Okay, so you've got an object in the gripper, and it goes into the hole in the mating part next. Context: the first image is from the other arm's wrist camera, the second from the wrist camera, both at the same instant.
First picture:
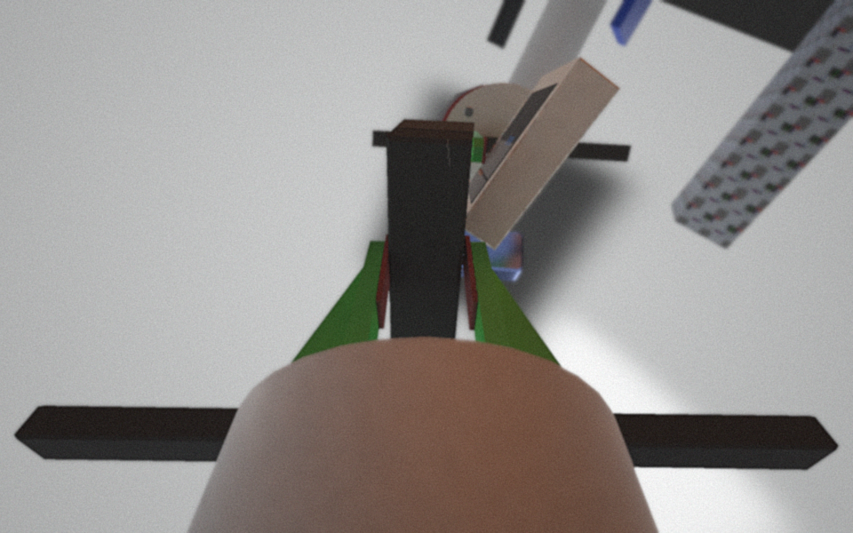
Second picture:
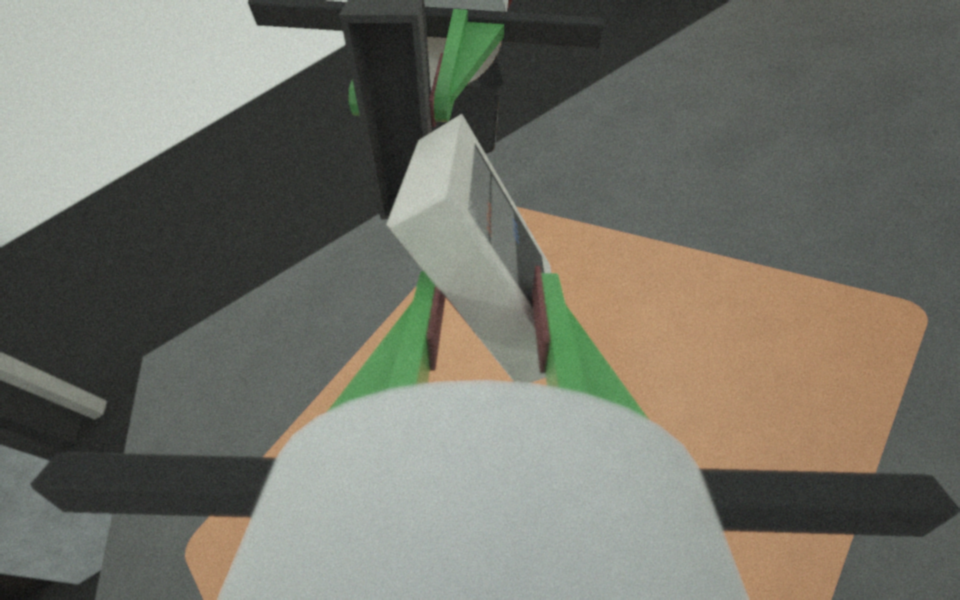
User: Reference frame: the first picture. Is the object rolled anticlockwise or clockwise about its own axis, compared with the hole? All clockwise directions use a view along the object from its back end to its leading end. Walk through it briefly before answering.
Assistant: Across its leading end, its midline runs from (478, 237) to (599, 74)
Matched to the hole, that would run from (521, 251) to (548, 56)
So it's rolled about 31° anticlockwise
Answer: anticlockwise
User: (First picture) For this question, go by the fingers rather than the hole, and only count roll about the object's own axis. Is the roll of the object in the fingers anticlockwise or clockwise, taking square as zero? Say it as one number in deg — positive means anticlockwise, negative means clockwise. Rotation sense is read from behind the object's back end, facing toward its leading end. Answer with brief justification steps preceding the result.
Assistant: Across its leading end, its midline runs from (478, 237) to (599, 74)
Square in the fingers, that would run from (521, 251) to (549, 56)
So it's rolled about 30° anticlockwise
Answer: 30
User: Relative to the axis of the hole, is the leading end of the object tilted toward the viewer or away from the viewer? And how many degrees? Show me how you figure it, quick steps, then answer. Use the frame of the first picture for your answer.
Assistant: Leading end at (534, 162)
30 mm back along its center line: (518, 154)
If it were straight, that would be at (524, 141)
The difference has a component of 12.9 px away from the viewer
At about 2.77 px/mm, that's 12.9 / 2.77 = 4.7 mm
Its back end leans asin(4.7 / 30) = 9° that way, so its leading end points toward the viewer
Answer: toward, 9 degrees
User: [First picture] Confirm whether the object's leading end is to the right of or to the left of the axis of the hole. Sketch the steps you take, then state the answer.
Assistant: Leading end at (534, 162), hole at (434, 226)
Gap along the axis ≈ 9.5 mm
Pushed straight in, it lands at (538, 171)
Its miss has a component of 104.0 px to the right
Scale that way ≈ 3.44 px/mm
Offset = 104.0 / 3.44 = 30.2 mm
Answer: right
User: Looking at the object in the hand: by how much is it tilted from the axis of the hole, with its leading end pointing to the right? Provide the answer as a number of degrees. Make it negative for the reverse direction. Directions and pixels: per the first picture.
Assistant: 4
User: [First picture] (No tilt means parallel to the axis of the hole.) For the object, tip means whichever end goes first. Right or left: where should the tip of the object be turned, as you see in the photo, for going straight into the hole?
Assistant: left
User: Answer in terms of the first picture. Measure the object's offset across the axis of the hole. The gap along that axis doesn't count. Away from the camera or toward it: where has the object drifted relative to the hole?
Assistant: Toward it
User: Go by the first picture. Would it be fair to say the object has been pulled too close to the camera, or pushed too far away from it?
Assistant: pulled
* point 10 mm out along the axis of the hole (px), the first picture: (437, 214)
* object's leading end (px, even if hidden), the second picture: (490, 207)
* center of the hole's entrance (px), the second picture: (396, 135)
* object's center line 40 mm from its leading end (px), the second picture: (489, 283)
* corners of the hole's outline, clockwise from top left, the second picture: (347, 22), (411, 23), (430, 215), (384, 215)
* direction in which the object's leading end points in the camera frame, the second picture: [0.03, -0.64, 0.77]
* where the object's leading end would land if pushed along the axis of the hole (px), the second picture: (489, 189)
